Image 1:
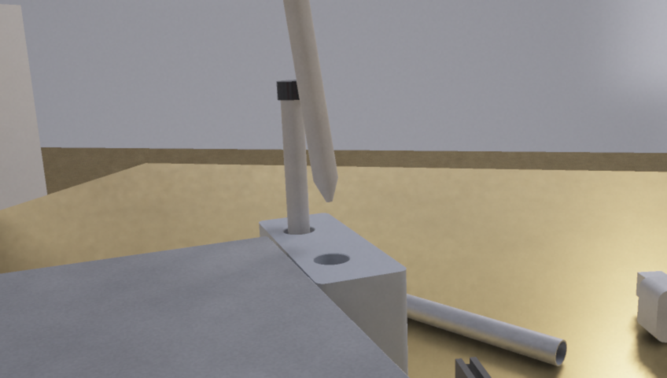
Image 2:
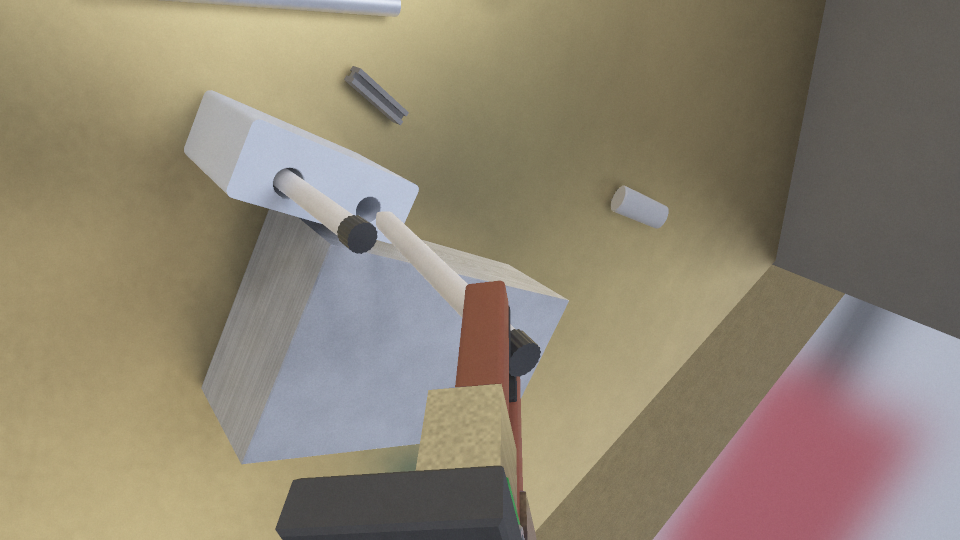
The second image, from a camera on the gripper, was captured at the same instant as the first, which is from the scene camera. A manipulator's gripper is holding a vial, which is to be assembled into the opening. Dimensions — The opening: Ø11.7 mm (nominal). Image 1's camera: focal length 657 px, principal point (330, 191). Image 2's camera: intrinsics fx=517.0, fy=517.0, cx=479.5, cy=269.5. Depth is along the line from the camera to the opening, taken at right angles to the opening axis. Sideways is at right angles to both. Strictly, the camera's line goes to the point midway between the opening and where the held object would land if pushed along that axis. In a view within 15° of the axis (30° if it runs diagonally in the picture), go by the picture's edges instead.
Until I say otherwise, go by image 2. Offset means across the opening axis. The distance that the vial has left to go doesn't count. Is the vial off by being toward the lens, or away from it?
Toward the lens, 7.3 mm.
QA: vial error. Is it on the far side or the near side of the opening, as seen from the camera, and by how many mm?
Near side, 7.3 mm
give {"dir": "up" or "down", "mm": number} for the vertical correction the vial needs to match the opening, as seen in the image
{"dir": "down", "mm": 1.0}
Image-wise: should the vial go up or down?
Down
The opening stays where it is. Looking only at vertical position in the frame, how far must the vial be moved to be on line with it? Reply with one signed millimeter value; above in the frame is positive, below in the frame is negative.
-1.0 mm
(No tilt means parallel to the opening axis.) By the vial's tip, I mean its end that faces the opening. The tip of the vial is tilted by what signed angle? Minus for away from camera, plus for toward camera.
-7°
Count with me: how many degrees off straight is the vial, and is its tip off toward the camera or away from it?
7 degrees, away from the camera.
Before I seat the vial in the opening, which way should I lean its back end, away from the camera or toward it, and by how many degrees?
Away from the camera, by 7 degrees.
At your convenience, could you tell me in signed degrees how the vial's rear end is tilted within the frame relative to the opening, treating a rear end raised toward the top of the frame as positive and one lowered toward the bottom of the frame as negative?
-6°
